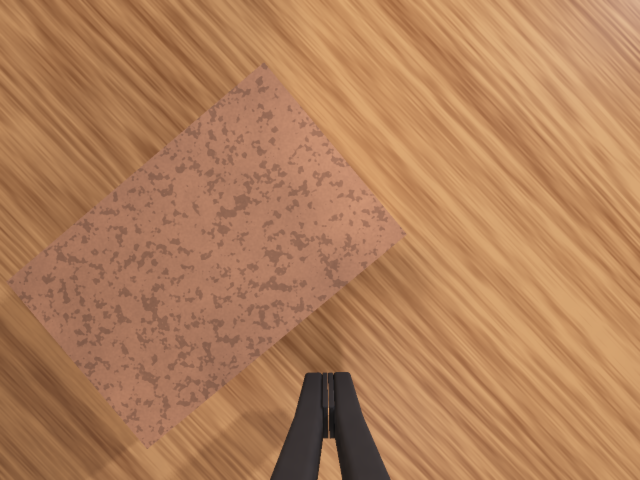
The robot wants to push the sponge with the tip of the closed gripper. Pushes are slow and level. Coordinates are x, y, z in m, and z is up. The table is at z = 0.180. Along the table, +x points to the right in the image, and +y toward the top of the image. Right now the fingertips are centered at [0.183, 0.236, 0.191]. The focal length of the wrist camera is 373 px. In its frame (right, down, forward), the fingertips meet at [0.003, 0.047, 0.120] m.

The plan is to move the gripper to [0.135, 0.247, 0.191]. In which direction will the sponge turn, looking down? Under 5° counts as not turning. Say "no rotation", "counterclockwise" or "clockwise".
clockwise

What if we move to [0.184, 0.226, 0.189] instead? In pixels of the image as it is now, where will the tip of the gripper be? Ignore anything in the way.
[331, 414]
